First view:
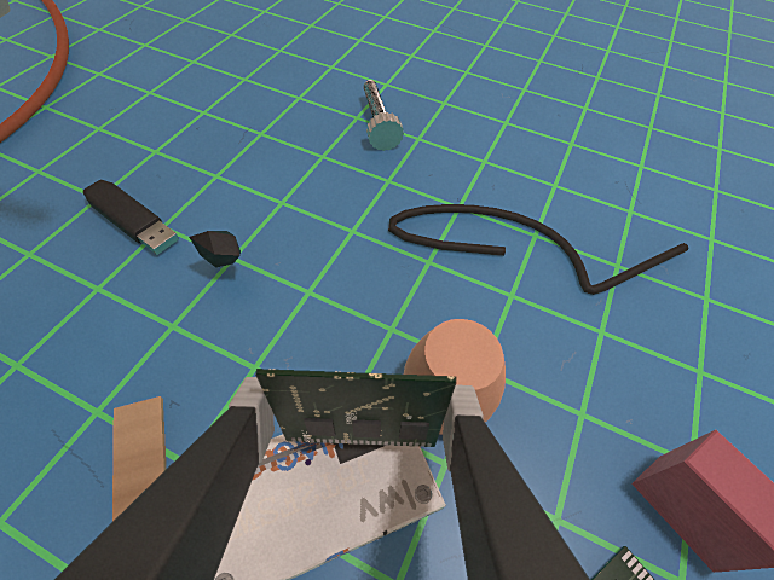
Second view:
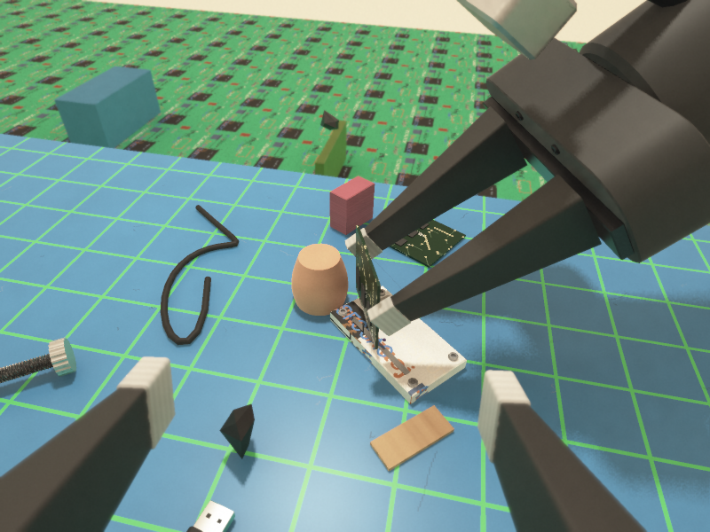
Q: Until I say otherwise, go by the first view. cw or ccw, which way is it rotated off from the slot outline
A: cw
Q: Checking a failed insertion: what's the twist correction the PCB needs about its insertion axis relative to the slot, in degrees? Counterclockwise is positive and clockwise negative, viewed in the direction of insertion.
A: 24°
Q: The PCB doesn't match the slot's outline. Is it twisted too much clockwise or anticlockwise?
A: clockwise
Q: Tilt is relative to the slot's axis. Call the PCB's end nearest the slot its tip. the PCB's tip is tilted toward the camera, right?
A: yes
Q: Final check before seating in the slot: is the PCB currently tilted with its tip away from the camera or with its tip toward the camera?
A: It is tilted with its tip 3° toward the camera.
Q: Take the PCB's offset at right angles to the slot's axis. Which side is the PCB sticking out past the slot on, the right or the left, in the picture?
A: right
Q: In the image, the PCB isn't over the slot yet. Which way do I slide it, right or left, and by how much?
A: Left, 18.5 mm
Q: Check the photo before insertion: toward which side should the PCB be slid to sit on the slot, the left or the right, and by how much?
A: The left, 18.5 mm
